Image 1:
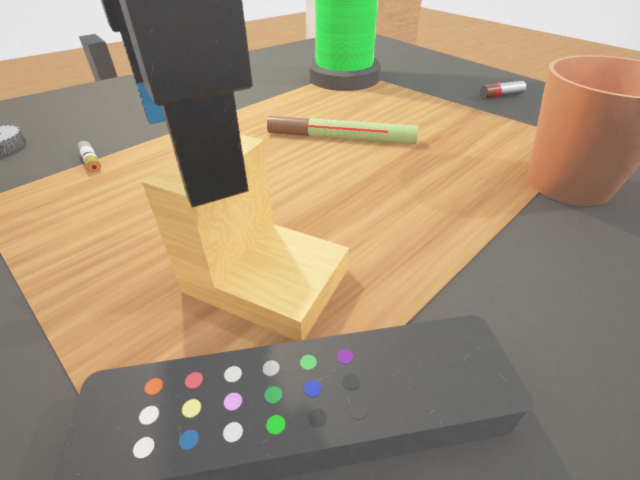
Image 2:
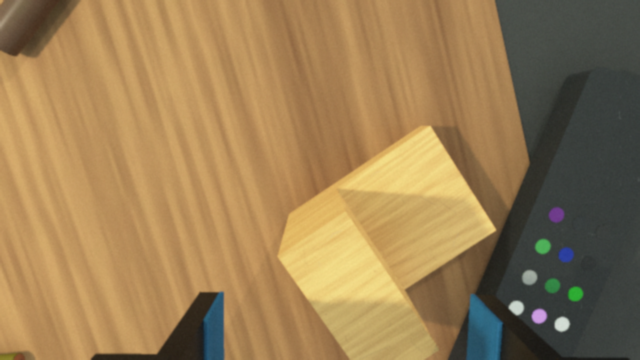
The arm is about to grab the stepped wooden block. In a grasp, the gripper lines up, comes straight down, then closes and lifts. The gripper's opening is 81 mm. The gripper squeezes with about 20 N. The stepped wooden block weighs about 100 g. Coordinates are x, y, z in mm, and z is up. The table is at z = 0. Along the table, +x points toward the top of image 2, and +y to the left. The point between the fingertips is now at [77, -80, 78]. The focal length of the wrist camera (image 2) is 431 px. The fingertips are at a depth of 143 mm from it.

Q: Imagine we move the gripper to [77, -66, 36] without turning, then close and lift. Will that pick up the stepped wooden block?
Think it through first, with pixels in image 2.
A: Open fingertips: [209, 282] and [398, 284]
Their height above the table: 36 mm
Way in: a finger hits the stepped wooden block at [421, 323].
Answer: No

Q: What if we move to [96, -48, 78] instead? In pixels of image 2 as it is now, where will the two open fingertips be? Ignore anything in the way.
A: [123, 272] and [373, 275]

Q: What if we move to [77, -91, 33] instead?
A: [270, 278] and [455, 281]

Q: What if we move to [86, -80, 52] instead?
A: [237, 272] and [444, 275]
